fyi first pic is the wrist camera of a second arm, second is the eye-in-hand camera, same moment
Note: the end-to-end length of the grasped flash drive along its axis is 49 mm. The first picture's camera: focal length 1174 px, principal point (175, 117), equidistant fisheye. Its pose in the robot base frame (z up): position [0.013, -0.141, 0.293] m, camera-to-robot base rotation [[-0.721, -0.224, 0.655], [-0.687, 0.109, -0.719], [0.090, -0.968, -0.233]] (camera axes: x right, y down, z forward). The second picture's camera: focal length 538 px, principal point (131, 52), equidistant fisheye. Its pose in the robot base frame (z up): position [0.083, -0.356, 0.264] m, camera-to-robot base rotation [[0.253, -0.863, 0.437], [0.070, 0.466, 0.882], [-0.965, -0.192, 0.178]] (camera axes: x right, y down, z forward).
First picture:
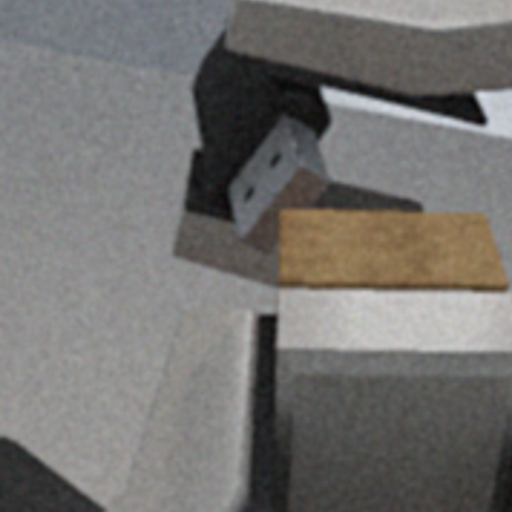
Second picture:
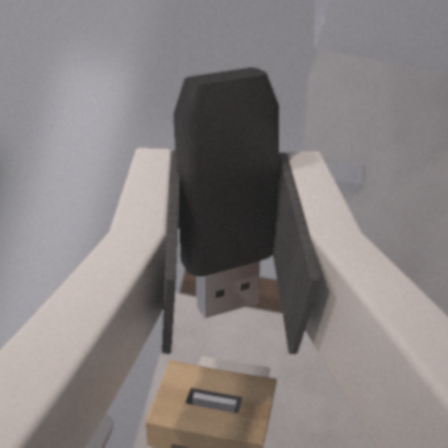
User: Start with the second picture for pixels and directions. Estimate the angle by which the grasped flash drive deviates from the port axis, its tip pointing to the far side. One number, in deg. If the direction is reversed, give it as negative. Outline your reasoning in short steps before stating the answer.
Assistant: If it were straight, the grasped flash drive would be seen about 41° from end-on
It's seen about 50° from end-on
Its back end leans 50 - 41 = 9° to the far side, so its tip points to the near side
Answer: -9

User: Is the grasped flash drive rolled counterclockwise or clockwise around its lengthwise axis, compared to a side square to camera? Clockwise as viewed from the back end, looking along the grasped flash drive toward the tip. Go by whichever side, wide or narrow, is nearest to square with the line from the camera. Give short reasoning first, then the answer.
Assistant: Across its tip, its midline runs from (200, 313) to (254, 297)
Square to the camera, that would run from (198, 305) to (257, 304)
So it's rolled about 24° counterclockwise
Answer: counterclockwise

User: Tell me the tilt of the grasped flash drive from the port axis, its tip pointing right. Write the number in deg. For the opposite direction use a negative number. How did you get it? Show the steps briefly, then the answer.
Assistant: Tip at (227, 305)
30 mm back along its center line: (228, 175)
If it were straight, that would be at (237, 190)
The difference has a component of 10.0 px left
At about 5.7 px/mm, that's 10.0 / 5.7 = 1.8 mm
Its back end leans asin(1.8 / 30) = 3° that way, so its tip points right
Answer: 3

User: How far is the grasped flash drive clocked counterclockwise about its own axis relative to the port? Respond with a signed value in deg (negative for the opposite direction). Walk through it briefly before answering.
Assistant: Across its tip, its midline runs from (200, 313) to (254, 297)
Matched to the port, that would run from (199, 302) to (257, 308)
So it's rolled about 34° counterclockwise
Answer: 34

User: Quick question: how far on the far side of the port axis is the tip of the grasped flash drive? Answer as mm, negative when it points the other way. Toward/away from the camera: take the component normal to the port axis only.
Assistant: 8.6

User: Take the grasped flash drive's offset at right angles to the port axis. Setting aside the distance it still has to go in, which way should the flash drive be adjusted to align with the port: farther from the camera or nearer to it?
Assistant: Nearer

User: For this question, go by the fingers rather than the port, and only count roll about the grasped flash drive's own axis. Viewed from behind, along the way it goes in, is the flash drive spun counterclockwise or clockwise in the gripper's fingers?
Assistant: counterclockwise
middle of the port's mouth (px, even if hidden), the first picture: (374, 332)
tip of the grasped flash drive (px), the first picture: (285, 211)
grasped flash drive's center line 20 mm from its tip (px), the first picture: (262, 129)
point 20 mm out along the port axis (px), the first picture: (363, 233)
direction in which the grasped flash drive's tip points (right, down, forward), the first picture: [0.06, 0.45, -0.89]
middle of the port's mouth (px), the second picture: (214, 400)
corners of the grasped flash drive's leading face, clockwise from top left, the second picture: (196, 306), (249, 291), (259, 303), (204, 319)
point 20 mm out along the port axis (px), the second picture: (219, 350)
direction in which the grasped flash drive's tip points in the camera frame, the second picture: [0.08, 0.97, 0.21]
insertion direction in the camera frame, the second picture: [0.05, 0.93, 0.37]
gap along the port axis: 24.3 mm
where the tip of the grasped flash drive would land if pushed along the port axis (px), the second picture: (220, 370)
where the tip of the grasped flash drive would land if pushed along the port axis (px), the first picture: (283, 326)

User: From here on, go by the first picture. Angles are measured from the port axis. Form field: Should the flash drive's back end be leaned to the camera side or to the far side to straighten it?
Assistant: The back end should be leaned 5° to the far side.

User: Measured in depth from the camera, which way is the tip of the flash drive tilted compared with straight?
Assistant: Away from the camera

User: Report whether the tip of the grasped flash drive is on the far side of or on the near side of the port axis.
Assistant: near side
